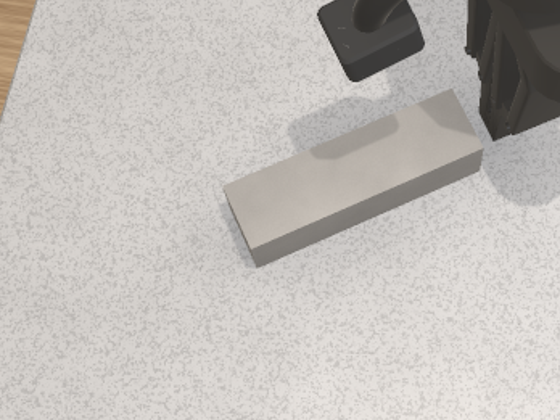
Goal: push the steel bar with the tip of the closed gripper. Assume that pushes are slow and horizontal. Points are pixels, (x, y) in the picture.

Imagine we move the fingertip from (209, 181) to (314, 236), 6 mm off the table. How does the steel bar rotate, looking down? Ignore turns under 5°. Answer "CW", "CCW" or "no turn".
CCW

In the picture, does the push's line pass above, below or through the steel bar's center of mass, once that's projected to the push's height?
Below it

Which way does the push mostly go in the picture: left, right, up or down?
right
